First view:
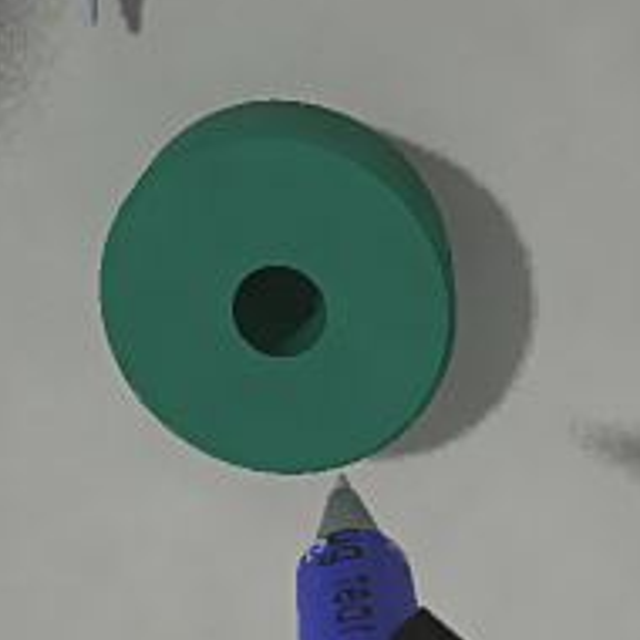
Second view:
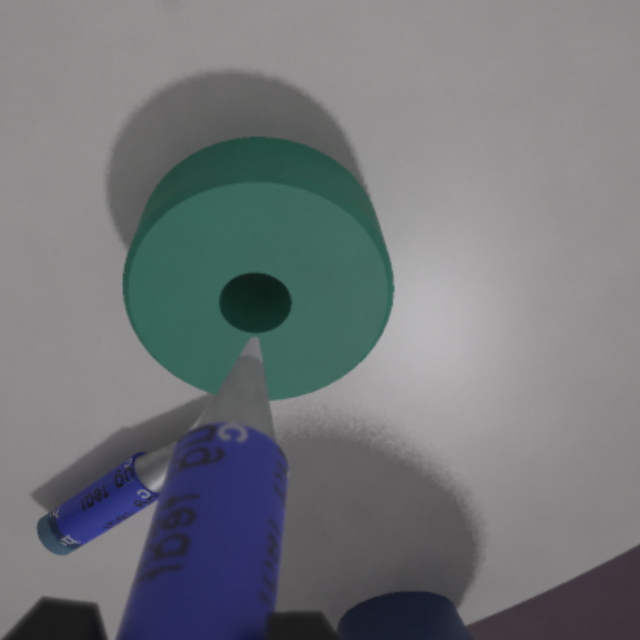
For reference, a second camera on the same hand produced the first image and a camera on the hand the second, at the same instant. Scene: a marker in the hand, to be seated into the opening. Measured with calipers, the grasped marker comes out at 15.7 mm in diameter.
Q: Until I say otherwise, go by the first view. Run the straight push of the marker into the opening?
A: No. Swing the marker's tail end 5° left and 2° away from the camera, pivoting on its leading end. Move the marker 14.2 mm left and 10.6 mm toward the camera. Then push it straight in.
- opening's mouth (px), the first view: (279, 312)
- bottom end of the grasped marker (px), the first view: (340, 477)
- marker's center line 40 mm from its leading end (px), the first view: (357, 606)
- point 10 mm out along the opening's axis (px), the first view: (275, 331)
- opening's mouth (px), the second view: (255, 303)
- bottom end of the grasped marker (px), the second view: (254, 340)
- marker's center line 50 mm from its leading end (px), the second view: (211, 559)
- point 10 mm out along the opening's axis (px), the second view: (254, 327)
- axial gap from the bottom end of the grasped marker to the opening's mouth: 39.9 mm
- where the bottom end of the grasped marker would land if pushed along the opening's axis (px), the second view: (258, 236)
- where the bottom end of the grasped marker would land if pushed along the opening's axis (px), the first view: (349, 382)
